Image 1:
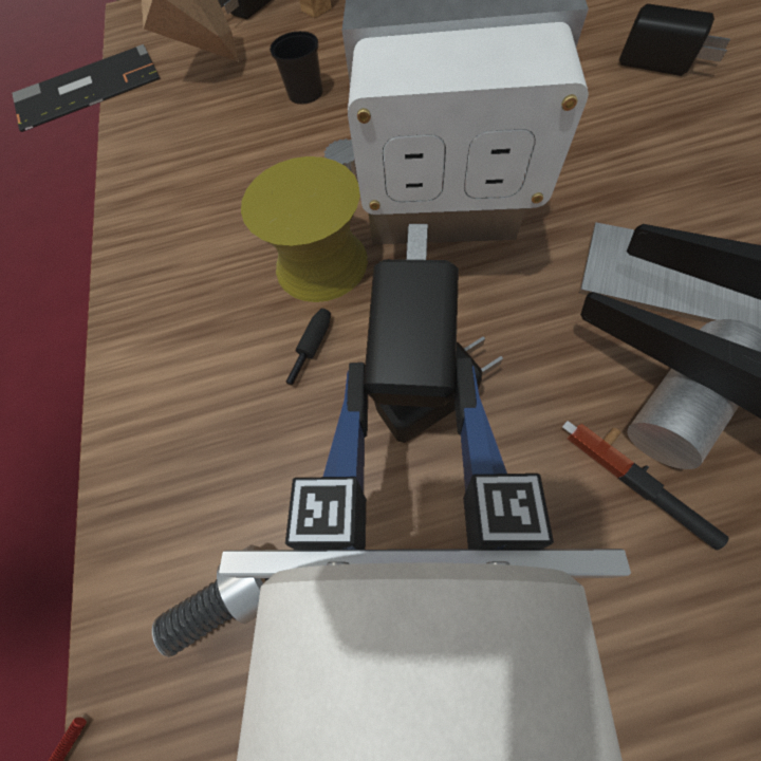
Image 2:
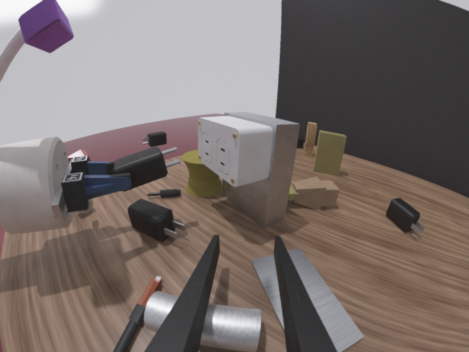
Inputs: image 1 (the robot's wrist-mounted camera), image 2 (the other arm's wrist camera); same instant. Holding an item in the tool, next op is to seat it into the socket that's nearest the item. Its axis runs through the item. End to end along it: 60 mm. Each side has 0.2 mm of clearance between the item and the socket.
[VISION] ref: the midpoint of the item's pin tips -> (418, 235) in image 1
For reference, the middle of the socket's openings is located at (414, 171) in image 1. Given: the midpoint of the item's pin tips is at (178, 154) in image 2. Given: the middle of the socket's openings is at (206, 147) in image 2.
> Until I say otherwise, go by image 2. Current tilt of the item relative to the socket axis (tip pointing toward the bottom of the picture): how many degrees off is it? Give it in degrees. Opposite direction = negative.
-8

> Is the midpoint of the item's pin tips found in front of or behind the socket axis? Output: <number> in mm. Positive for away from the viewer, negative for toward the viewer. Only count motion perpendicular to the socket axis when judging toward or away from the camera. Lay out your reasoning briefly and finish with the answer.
Image 2: tip at (178, 154), socket at (206, 147)
Image 1: tip at (418, 235), socket at (414, 171)
Let g be the gap along the axis, d the offset away from image 2's camera, and s the offset downward in image 2
s ≈ 2.4 mm
In image 2 it looks 27.2 mm out along the axis: 0.91 g + 0.41 d = 27.2
In image 1 it looks 1.4 mm across the axis (right is positive): -0.95 d + 0.32 s = 1.4
Solving: g = 30.2 mm, d = -0.7 mm
Answer: -0.7

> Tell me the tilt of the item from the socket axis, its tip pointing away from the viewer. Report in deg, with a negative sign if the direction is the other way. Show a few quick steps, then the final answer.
If it were straight, the item would be seen about 74° from end-on
It's seen about 80° from end-on
Its back end leans 80 - 74 = 6° away from the viewer, so its tip points toward the viewer
Answer: -6
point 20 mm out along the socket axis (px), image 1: (414, 210)
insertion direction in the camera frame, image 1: [0.03, -0.92, 0.40]
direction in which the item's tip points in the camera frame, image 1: [0.07, -0.97, 0.24]
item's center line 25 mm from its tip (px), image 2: (153, 163)
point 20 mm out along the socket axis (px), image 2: (187, 150)
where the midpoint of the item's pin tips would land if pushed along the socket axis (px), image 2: (207, 150)
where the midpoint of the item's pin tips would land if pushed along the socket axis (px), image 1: (417, 176)

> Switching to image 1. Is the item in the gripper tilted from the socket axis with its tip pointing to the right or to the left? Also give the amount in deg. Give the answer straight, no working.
3° right

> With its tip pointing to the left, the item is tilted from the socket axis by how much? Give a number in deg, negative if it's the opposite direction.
-3
